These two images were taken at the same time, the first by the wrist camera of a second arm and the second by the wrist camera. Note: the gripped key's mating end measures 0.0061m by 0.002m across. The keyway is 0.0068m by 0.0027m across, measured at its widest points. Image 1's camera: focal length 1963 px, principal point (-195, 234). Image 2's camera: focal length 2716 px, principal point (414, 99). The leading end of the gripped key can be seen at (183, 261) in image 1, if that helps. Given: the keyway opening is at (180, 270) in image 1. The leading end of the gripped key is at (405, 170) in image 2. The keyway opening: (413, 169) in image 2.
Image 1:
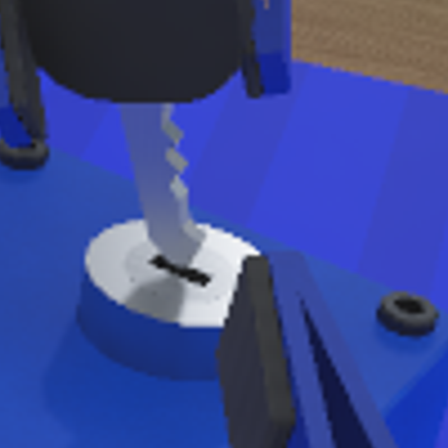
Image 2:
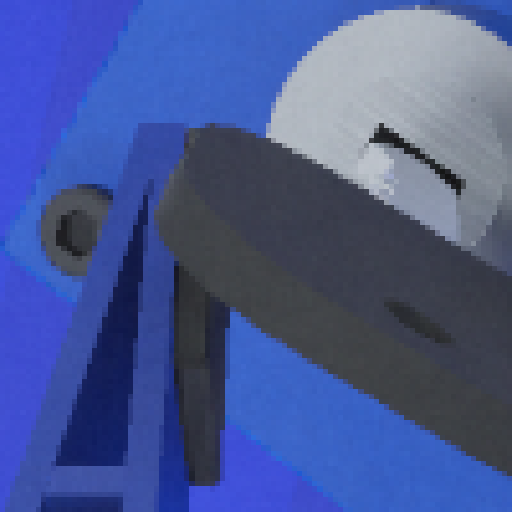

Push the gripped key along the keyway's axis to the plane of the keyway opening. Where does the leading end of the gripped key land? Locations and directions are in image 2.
(411, 168)

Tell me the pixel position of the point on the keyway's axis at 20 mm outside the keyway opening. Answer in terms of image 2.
(290, 206)

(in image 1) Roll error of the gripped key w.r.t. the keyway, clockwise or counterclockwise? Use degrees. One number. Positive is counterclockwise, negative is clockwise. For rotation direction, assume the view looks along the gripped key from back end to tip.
0

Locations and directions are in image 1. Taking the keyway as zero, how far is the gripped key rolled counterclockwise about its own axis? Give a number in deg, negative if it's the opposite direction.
0

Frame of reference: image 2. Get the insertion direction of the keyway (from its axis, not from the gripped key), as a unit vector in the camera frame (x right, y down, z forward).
[0.34, -0.08, 0.94]

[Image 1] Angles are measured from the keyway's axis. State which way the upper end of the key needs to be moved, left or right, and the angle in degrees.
Right, 21 degrees

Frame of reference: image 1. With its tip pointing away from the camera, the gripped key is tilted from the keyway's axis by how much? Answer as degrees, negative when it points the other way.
-3

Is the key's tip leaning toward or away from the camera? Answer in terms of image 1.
It's leaning toward the camera.

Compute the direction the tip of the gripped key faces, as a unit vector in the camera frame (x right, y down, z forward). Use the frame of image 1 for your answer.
[0.27, 0.88, 0.40]

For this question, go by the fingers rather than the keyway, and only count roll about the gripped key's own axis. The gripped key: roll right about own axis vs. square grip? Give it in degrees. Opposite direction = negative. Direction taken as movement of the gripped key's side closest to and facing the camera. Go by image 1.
-32

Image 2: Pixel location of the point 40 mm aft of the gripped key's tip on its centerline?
(402, 345)

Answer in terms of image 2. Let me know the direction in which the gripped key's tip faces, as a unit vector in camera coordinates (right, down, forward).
[0.00, -0.18, 0.98]

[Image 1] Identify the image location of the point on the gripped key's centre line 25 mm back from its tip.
(135, 44)

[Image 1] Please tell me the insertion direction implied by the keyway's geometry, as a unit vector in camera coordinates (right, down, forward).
[-0.06, 0.84, 0.54]

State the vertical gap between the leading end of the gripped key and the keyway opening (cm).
0.12 cm

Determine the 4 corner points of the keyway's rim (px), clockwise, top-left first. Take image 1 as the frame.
(146, 263), (159, 253), (215, 277), (202, 287)

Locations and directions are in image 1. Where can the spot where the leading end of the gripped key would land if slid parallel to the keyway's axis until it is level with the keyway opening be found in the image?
(181, 270)
